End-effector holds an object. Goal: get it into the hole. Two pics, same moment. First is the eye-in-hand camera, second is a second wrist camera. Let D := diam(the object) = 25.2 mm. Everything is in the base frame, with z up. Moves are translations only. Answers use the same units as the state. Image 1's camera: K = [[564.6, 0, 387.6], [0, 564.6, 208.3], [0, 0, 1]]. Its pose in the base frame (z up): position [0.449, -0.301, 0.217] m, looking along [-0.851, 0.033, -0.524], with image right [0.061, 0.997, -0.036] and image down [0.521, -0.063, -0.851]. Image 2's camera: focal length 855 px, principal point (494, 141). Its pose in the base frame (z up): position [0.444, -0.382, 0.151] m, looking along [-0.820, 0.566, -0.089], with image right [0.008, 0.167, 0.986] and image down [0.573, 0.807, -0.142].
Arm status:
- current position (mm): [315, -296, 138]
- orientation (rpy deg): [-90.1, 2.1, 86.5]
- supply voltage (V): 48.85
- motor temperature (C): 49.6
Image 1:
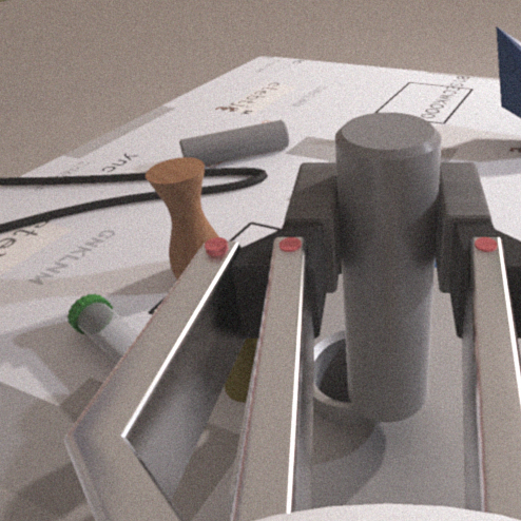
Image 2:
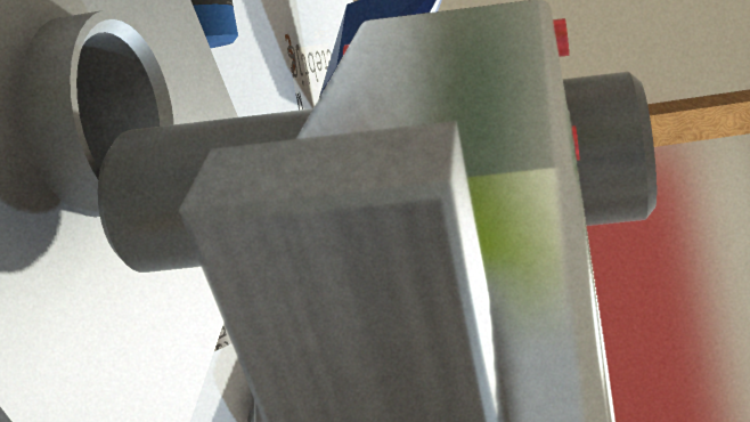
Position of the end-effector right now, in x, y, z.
[315, -296, 138]
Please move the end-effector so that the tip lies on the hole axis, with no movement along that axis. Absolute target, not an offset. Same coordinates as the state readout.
[301, -307, 138]
